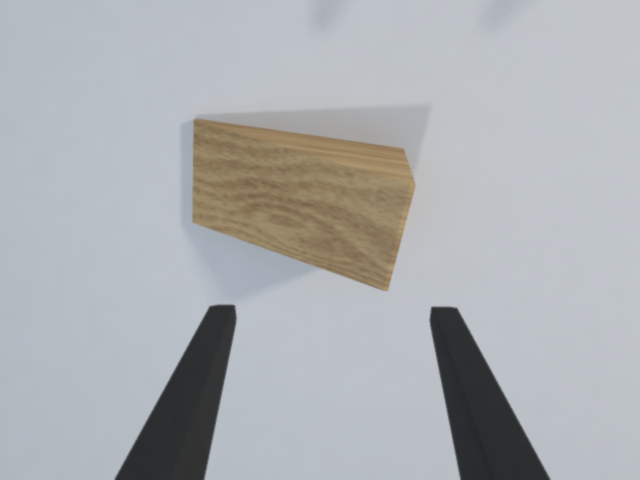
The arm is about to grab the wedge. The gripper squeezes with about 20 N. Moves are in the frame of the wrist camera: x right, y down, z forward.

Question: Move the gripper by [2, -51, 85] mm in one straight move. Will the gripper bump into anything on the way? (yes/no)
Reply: yes
